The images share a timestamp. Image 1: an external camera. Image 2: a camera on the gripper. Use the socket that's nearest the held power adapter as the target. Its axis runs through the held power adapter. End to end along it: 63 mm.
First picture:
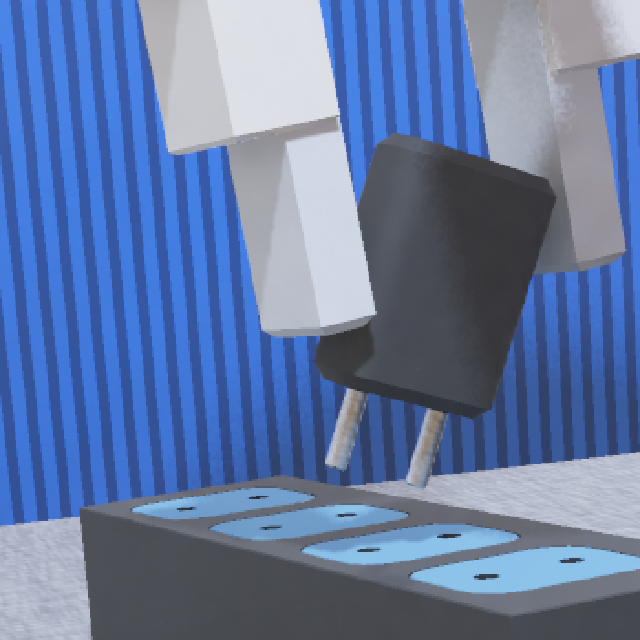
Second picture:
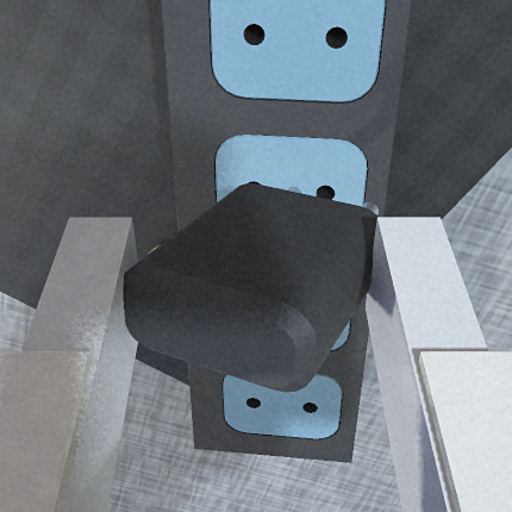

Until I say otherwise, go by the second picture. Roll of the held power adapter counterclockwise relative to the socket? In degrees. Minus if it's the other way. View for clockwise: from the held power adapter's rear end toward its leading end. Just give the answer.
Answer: 0
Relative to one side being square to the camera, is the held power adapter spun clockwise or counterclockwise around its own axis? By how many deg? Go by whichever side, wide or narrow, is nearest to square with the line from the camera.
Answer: counterclockwise, 34°
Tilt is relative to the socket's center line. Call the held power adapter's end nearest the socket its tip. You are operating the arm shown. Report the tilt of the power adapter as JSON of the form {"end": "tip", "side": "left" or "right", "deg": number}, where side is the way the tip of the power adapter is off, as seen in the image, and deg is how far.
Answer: {"end": "tip", "side": "right", "deg": 19}
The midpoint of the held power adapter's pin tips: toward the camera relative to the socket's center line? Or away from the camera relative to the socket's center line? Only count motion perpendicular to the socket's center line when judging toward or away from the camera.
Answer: toward
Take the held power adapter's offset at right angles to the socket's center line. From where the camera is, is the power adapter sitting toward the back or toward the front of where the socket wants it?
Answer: front
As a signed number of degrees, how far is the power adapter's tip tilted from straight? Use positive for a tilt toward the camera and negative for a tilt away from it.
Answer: -8°
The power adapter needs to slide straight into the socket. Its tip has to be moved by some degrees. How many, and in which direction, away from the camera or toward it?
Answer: 8 degrees, toward the camera.
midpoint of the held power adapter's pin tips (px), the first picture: [375, 477]
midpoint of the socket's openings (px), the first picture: [409, 542]
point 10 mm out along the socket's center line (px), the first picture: [406, 493]
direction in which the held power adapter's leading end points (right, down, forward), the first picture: [-0.27, 0.95, 0.19]
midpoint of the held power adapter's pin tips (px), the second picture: [331, 201]
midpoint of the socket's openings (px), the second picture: [289, 191]
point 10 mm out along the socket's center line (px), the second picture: [286, 211]
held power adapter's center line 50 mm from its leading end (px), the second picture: [240, 298]
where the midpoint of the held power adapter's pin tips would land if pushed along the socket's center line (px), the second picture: [332, 170]
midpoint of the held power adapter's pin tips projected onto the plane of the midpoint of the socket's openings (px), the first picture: [380, 555]
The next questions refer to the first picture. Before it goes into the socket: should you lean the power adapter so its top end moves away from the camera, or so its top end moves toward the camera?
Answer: toward
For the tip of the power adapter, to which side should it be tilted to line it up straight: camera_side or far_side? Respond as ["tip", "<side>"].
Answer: ["tip", "far_side"]
